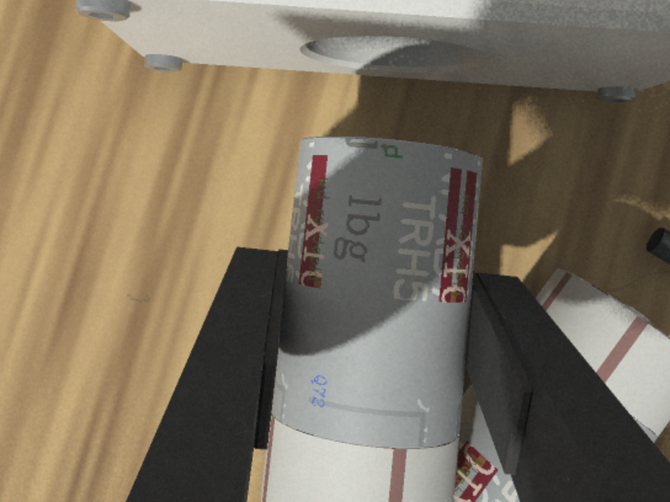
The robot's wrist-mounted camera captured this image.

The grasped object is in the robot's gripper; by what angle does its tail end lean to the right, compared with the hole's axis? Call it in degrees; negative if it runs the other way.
-2

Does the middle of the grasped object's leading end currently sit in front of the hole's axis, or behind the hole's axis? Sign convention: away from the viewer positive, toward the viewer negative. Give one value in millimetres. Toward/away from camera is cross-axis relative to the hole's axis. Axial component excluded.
-4.9

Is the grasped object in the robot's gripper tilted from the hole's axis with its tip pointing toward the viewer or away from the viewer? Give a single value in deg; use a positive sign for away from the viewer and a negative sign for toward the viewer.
2
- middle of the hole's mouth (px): (393, 56)
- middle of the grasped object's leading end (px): (390, 148)
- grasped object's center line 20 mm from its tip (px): (376, 289)
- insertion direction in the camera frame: [0.07, -0.99, 0.08]
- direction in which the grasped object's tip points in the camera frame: [0.11, -0.99, 0.11]
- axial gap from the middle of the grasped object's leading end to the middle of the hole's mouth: 14.3 mm
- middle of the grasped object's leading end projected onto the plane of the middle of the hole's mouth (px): (396, 50)
